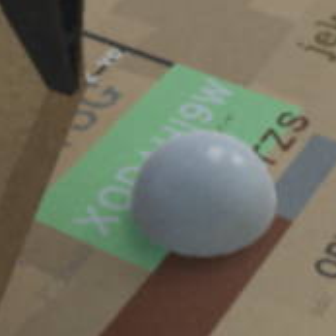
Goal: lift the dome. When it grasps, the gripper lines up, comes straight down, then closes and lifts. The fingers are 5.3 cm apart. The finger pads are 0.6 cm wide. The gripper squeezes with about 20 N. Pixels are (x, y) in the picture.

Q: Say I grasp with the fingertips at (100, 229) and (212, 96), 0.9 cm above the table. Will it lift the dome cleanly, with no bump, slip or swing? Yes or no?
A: No
